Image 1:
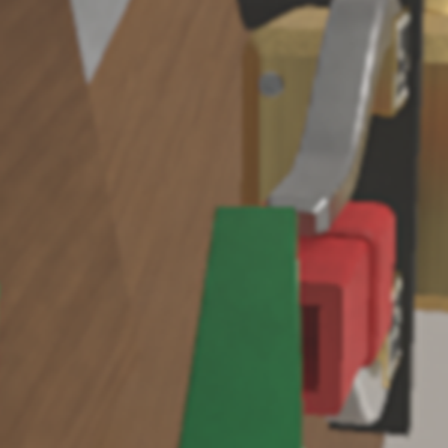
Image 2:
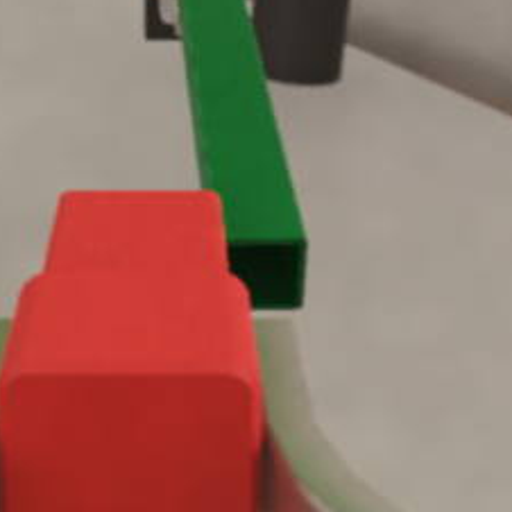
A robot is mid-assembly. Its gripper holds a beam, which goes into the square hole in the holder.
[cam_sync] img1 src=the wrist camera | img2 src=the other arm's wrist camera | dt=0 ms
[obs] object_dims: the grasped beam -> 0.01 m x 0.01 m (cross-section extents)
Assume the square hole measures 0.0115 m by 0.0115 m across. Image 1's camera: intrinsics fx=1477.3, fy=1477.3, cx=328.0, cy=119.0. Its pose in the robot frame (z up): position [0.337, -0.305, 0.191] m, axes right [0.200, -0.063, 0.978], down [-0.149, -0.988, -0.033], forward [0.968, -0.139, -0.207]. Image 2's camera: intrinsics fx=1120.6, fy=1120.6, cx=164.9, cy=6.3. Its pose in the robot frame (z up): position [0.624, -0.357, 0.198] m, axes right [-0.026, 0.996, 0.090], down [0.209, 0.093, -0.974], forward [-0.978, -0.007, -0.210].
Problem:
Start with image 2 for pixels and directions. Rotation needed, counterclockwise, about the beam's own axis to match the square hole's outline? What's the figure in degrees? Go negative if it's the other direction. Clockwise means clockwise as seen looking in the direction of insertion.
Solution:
0
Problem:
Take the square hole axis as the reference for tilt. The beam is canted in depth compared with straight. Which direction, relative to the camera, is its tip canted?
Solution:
Away from the camera
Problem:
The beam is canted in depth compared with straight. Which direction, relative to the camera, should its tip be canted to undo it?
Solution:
Toward the camera
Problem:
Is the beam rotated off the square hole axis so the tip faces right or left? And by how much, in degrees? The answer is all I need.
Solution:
2° right
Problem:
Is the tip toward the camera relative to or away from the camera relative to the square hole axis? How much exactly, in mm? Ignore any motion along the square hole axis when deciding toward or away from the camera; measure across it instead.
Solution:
3 mm away
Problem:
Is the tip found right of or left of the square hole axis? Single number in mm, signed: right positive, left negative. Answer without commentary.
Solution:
13
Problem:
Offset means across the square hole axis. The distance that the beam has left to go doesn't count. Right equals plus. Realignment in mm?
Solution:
-13 mm
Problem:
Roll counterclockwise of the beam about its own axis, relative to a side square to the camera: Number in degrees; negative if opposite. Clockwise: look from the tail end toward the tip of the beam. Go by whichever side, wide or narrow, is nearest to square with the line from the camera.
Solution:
11
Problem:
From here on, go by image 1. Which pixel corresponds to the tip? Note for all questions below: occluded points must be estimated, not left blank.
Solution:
[255, 244]
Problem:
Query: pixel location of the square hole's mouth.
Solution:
[274, 346]
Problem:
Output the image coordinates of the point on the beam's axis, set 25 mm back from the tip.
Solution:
[250, 317]
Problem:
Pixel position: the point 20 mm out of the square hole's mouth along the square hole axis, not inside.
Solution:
[236, 404]
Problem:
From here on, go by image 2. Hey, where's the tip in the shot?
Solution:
[261, 275]
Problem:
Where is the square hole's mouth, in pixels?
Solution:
[139, 265]
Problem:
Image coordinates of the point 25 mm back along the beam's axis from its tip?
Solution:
[237, 152]
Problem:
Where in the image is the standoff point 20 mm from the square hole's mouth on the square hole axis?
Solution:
[143, 192]
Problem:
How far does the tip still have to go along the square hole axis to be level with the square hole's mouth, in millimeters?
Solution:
2 mm
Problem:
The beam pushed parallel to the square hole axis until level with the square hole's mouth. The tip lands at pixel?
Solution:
[262, 283]
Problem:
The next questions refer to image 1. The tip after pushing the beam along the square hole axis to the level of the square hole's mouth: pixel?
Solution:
[258, 240]
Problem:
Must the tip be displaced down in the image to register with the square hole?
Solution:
yes
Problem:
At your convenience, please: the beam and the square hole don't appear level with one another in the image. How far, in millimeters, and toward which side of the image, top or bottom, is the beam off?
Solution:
Toward the top, 14 mm
